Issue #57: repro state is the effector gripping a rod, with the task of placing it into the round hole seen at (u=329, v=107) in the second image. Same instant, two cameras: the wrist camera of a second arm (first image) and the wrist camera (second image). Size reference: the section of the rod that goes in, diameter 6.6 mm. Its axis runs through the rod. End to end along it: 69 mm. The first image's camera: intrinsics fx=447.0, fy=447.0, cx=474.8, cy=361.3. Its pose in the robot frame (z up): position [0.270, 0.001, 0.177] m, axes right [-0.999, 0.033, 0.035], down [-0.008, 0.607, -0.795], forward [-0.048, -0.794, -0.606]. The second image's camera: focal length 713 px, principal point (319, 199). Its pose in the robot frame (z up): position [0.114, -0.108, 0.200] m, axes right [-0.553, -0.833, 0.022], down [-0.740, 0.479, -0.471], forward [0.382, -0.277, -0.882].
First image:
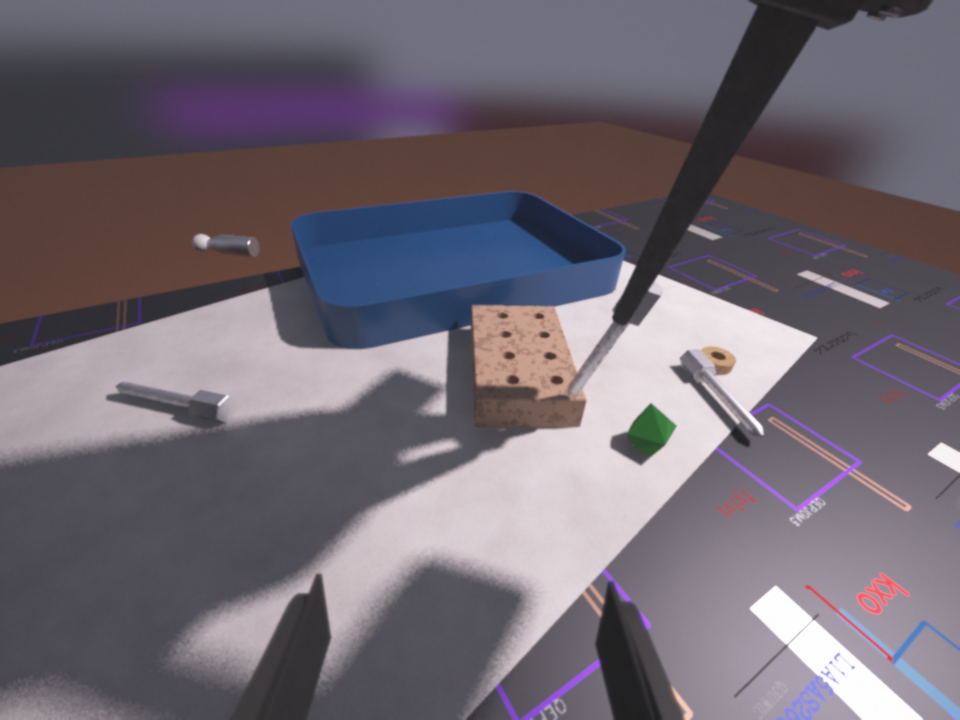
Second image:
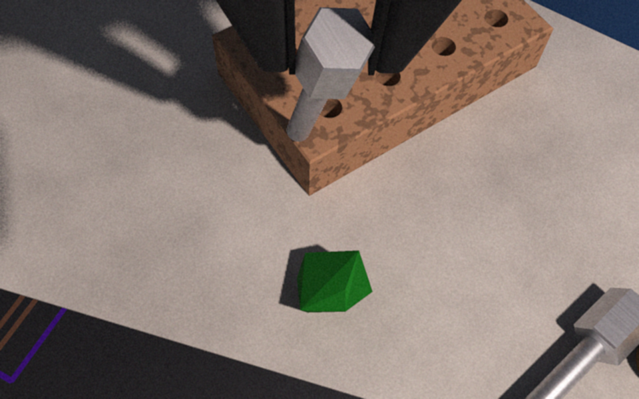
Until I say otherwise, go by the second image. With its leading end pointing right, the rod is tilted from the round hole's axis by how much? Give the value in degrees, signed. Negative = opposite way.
-8

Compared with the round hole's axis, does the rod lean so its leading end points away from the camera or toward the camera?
away

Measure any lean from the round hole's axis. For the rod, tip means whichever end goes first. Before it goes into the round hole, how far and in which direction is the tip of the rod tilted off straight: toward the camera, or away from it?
17° away from the camera

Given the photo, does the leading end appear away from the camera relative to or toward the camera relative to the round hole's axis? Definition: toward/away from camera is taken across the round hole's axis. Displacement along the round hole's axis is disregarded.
toward

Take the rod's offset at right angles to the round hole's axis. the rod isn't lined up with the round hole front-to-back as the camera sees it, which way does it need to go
back, away from the camera
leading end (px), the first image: (569, 394)
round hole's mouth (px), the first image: (556, 379)
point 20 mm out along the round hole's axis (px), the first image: (562, 349)
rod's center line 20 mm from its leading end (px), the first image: (589, 366)
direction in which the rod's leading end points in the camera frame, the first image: [-0.36, 0.72, 0.60]
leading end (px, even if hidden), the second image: (296, 134)
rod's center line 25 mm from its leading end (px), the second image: (308, 107)
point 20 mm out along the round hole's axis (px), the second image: (331, 64)
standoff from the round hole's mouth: 2 mm
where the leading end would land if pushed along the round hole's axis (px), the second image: (296, 138)
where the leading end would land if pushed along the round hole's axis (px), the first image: (569, 397)

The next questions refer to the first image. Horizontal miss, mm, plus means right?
8 mm
